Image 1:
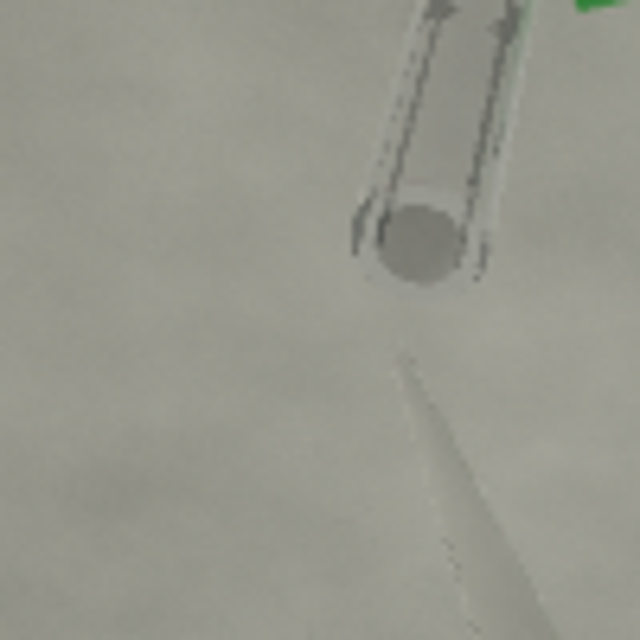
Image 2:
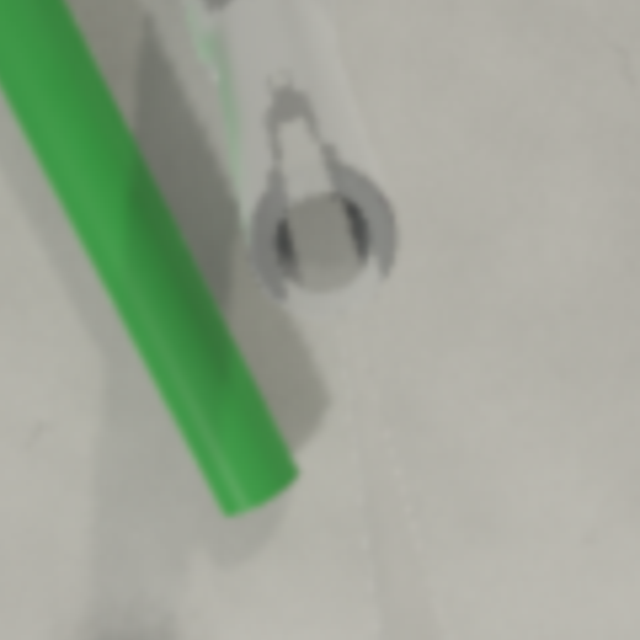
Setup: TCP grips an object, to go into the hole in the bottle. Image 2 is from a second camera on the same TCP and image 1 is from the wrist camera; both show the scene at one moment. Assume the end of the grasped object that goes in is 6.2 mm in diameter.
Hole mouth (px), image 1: (419, 244)
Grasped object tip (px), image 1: (395, 349)
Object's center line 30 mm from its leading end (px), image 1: (487, 568)
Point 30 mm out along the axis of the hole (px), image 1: (371, 442)
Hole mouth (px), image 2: (323, 243)
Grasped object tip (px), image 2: (348, 329)
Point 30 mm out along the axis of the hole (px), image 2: (364, 400)
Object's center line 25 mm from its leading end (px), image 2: (402, 593)
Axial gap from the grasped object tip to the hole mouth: 17.2 mm
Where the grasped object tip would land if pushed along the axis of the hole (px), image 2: (326, 245)
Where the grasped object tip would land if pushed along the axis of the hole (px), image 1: (421, 242)

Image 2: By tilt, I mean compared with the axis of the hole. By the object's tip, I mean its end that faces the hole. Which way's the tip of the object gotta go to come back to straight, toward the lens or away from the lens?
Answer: Away
